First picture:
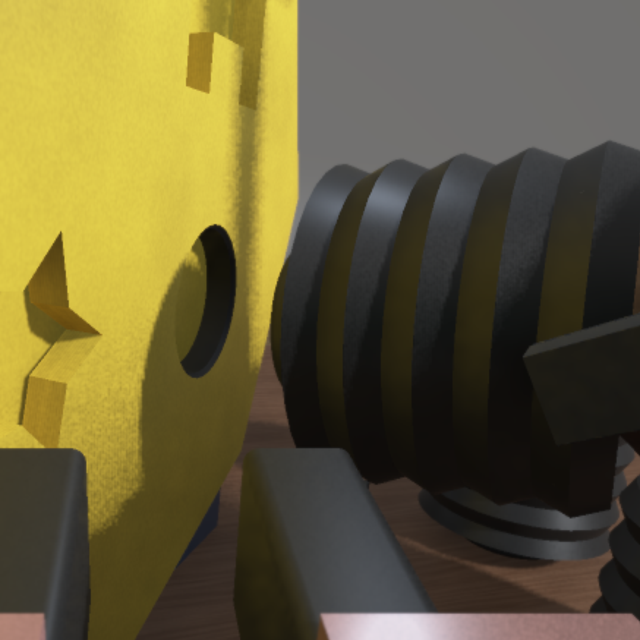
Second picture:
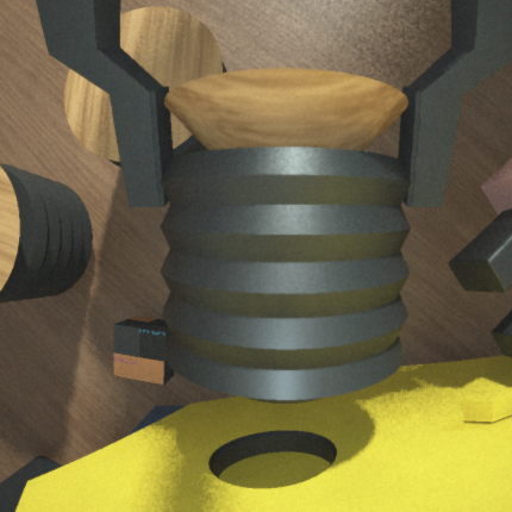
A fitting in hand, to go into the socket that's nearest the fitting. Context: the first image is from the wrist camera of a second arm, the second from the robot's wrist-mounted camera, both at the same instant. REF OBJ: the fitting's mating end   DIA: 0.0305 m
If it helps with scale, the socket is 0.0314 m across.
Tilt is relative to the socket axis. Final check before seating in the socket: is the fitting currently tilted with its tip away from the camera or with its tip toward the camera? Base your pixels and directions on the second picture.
It is tilted with its tip 7° away from the camera.
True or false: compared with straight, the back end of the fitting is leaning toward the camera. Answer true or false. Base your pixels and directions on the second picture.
true
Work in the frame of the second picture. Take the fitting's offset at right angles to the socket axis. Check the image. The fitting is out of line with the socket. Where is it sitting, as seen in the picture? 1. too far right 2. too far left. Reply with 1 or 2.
1
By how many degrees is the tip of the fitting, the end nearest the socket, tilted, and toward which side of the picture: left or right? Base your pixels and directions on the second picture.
6° to the left
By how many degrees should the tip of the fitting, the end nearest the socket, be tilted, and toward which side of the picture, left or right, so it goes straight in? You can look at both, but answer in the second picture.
6° to the right
